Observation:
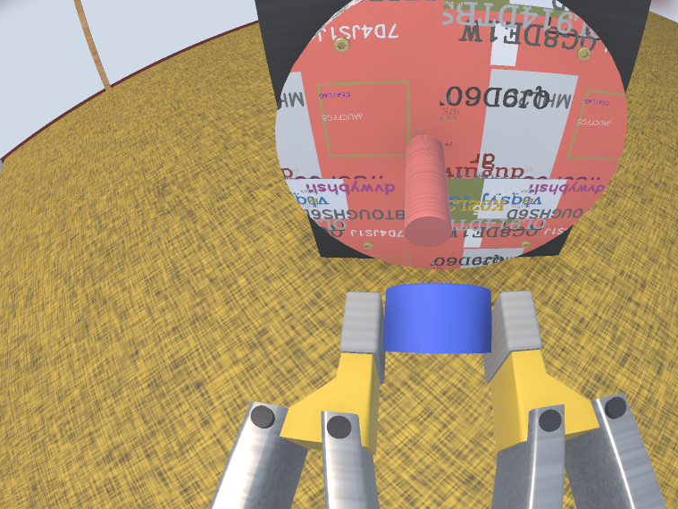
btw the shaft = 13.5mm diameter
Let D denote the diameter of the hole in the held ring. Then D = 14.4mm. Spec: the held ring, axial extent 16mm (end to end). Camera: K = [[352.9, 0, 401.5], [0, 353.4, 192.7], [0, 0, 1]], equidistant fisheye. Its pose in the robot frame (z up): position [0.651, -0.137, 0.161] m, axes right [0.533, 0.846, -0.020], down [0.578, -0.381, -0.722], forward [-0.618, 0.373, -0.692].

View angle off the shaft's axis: 50 degrees
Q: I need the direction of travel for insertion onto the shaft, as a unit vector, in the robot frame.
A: [-0.83, 0.55, 0.00]
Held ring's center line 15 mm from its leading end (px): (436, 350)
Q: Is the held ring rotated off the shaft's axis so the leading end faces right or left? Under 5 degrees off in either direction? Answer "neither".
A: neither
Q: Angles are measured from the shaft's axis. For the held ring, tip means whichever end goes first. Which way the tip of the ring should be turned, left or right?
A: It should be turned to the left.
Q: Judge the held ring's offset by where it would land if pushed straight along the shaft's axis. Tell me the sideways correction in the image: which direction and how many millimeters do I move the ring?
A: Left, 2.1 mm
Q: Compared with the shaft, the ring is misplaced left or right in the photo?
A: Right
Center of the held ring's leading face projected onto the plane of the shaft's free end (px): (435, 238)
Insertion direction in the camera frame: [0.02, -0.69, 0.72]
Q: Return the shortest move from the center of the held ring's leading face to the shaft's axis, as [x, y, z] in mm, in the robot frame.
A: [-1.3, -1.9, 2.8]
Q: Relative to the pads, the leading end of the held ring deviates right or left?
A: Right
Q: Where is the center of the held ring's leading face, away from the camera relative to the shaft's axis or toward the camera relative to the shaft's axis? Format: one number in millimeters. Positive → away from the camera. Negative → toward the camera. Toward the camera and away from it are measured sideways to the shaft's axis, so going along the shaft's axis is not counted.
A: +2.9
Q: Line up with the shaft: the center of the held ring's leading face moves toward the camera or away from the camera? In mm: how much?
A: Toward, 2.9 mm
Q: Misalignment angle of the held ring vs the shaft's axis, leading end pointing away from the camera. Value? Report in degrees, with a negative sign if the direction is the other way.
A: -21
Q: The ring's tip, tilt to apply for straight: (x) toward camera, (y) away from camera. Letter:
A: y
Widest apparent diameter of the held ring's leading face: 105 px
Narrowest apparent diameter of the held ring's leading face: 16 px
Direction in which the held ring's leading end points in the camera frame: [0.05, -0.91, 0.42]
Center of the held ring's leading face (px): (438, 292)
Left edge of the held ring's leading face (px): (386, 290)
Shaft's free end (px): (428, 232)
